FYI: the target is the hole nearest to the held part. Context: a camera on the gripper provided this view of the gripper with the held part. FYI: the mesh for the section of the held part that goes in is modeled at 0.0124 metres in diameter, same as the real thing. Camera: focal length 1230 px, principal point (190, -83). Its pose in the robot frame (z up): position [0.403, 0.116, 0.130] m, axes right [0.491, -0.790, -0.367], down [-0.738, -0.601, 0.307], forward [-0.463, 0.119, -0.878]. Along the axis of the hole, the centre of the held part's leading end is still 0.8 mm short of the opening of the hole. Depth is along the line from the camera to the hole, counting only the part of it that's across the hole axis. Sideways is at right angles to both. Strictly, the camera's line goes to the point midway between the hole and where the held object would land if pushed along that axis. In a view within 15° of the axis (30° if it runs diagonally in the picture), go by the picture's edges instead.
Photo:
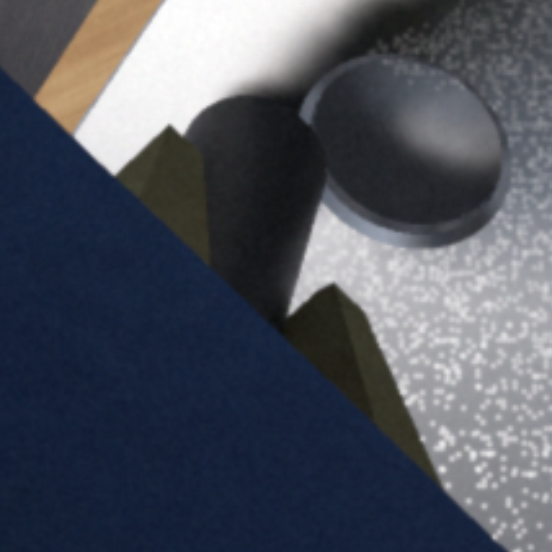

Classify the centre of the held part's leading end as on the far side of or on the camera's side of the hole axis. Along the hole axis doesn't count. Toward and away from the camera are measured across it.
far side

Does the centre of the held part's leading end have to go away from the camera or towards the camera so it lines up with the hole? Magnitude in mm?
towards, 7 mm

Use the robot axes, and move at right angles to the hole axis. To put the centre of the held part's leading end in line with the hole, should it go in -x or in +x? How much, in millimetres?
+x, 9 mm

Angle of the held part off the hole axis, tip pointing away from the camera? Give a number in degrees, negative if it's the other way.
+4

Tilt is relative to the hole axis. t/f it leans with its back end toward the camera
true

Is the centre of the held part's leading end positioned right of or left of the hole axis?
left

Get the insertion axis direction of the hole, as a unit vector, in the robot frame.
[0.00, 0.00, -1.00]

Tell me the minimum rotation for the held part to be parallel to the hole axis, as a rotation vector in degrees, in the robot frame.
[-5, -5, 0]

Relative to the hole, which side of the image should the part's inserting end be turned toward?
Right

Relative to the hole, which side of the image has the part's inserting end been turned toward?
Left

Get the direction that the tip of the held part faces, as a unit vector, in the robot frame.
[-0.09, 0.09, -0.99]

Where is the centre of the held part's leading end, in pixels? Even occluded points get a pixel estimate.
(254, 159)

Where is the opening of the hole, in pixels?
(400, 153)

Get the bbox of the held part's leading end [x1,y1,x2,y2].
[192, 100, 318, 215]

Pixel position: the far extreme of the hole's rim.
(359, 223)

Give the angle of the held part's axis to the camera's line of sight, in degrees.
31°

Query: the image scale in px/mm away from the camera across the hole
10.7

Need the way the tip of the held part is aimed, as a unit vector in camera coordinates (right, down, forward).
[0.25, -0.30, 0.92]

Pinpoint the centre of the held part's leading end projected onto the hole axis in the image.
(398, 158)

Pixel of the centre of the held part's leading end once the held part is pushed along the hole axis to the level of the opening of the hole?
(257, 154)

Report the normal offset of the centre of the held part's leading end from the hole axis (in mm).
12 mm
